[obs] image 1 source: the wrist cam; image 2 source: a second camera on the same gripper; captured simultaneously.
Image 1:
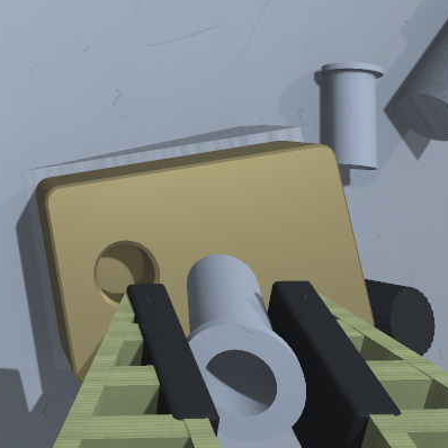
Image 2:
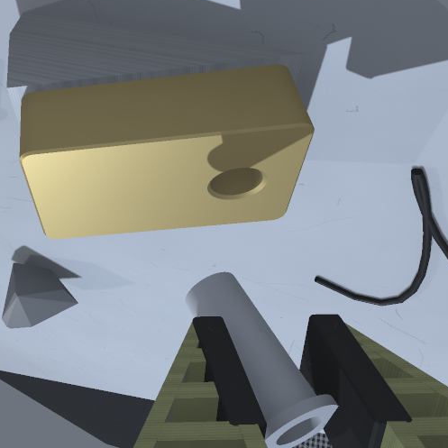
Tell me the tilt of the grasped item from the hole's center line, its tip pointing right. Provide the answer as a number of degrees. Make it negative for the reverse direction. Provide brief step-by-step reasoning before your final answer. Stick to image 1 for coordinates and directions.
Tip at (222, 287)
30 mm back along its center line: (238, 372)
If it were straight, that would be at (298, 338)
The difference has a component of 56.9 px left
At about 6.44 px/mm, that's 56.9 / 6.44 = 8.8 mm
Its tail end leans asin(8.8 / 30) = 17° that way, so its tip points right
Final answer: 17
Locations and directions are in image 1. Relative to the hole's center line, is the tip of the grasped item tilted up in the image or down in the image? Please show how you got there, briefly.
Tip at (222, 287)
30 mm back along its center line: (238, 372)
If it were straight, that would be at (298, 338)
The difference has a component of 38.5 px down in the image
At about 6.84 px/mm, that's 38.5 / 6.84 = 5.6 mm
Its tail end leans asin(5.6 / 30) = 11° that way, so its tip points up in the image
Final answer: Up
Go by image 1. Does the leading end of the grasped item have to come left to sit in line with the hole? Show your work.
Tip at (222, 287), hole at (126, 274)
Gap along the axis ≈ 27.4 mm
Pushed straight in, it lands at (177, 257)
Its miss has a component of 51.4 px right
Scale that way ≈ 4.19 px/mm
Offset = 51.4 / 4.19 = 12.3 mm
Final answer: Yes
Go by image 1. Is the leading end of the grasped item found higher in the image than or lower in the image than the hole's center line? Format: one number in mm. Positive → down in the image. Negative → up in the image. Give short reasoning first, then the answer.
Tip at (222, 287), hole at (126, 274)
Gap along the axis ≈ 27.4 mm
Pushed straight in, it lands at (177, 257)
Its miss has a component of 17.3 px up in the image
Scale that way ≈ 4.37 px/mm
Offset = 17.3 / 4.37 = 4.0 mm
Final answer: -4.0
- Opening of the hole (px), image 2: (237, 184)
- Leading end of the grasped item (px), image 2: (210, 290)
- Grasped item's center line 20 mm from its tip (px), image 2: (259, 368)
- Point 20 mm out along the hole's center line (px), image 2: (256, 253)
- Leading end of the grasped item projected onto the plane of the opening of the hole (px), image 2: (189, 192)
